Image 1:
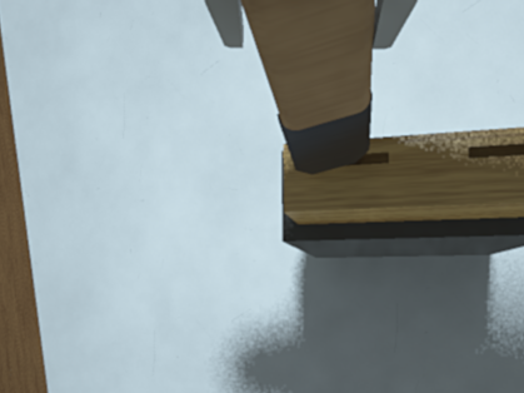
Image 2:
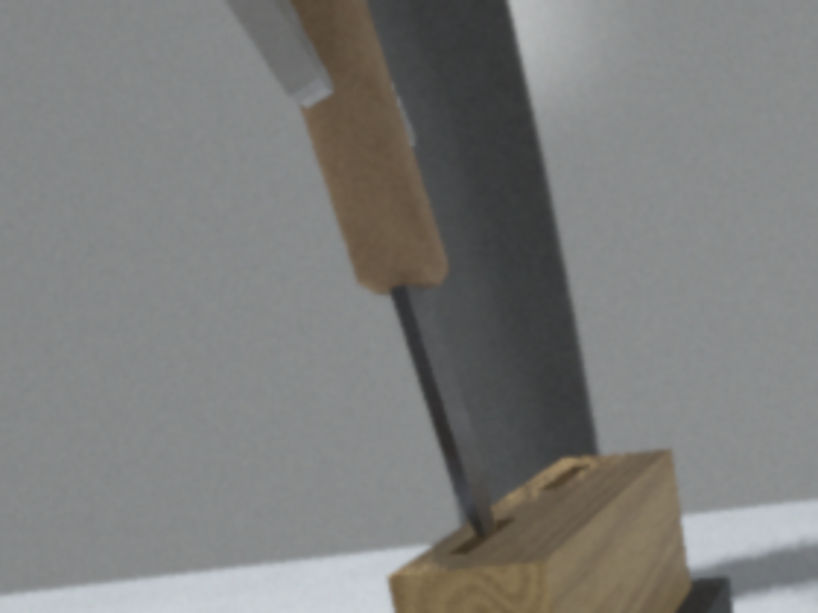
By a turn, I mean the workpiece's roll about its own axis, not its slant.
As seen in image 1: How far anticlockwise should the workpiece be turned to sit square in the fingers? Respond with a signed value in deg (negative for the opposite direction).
-12
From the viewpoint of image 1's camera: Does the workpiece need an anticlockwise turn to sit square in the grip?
no
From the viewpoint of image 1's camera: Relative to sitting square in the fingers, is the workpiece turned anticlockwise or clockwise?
anticlockwise
